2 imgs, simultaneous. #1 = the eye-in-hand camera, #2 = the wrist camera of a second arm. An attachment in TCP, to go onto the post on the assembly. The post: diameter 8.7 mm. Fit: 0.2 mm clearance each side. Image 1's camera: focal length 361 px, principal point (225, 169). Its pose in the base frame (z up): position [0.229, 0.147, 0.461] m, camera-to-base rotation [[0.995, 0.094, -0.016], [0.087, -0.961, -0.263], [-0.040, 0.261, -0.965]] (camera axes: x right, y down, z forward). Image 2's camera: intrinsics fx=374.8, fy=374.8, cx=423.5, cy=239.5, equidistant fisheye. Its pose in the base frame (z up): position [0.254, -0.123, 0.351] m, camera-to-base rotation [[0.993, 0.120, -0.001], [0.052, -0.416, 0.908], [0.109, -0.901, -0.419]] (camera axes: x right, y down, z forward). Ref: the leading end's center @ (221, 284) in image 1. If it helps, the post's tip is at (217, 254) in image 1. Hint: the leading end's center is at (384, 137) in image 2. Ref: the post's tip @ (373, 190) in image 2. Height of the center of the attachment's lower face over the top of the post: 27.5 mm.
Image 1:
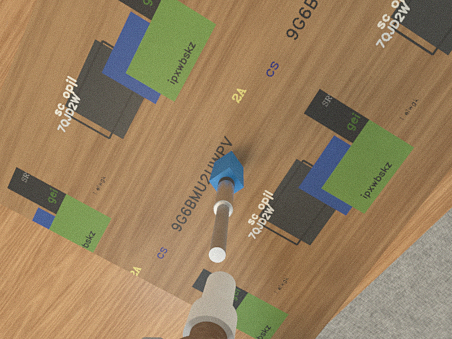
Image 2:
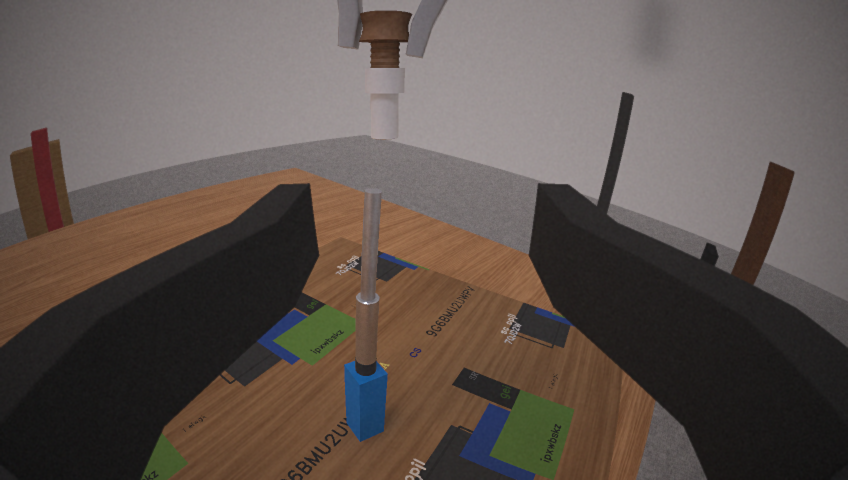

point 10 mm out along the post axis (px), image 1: (215, 264)
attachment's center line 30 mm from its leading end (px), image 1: (209, 330)
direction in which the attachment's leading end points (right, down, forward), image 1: [0.12, -0.27, 0.95]
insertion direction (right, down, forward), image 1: [0.04, -0.26, 0.96]
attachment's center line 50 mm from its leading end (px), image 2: (385, 33)
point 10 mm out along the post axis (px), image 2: (374, 171)
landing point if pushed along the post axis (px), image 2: (380, 191)
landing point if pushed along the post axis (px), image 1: (223, 254)

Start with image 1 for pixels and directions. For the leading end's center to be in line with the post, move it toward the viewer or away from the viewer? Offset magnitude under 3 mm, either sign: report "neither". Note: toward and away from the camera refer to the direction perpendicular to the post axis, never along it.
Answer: neither

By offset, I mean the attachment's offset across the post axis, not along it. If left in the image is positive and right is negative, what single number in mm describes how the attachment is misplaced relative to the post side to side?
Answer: -3.4 mm

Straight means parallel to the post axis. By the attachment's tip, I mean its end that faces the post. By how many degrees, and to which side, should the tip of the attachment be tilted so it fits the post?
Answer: 5° to the left

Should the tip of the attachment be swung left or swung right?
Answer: It should be swung left.
